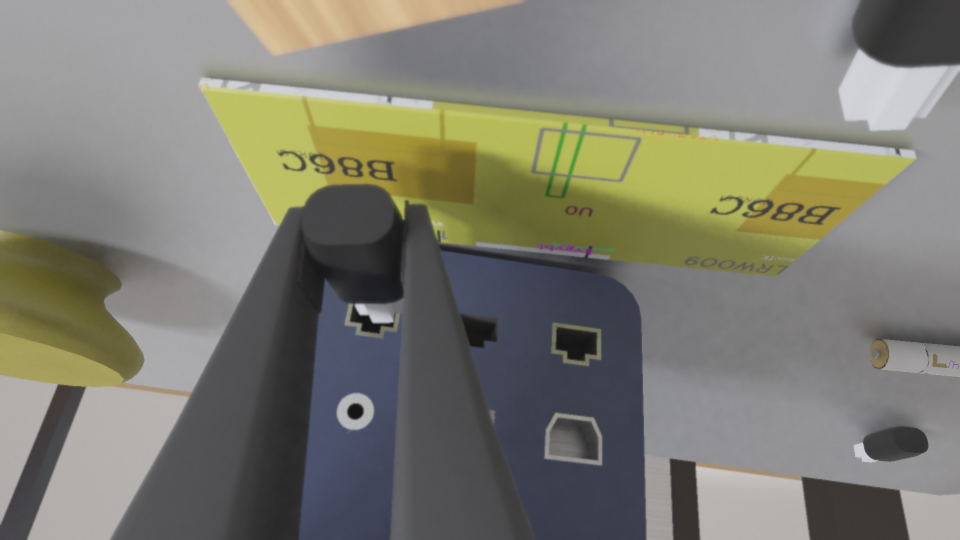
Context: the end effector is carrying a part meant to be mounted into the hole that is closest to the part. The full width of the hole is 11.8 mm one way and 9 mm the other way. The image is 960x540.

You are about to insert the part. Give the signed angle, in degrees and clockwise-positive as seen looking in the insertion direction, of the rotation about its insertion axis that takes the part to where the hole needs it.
+6°

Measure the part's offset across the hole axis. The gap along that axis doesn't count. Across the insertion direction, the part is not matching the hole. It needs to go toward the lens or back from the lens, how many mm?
Back from the lens, 3 mm.

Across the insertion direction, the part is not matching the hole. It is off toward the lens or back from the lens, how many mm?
Toward the lens, 3 mm.

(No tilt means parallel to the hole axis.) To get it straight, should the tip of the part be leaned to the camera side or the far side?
Lean it 2° to the far side.

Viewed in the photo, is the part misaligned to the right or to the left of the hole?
Right

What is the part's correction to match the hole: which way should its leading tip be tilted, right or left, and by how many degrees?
Left, 9 degrees
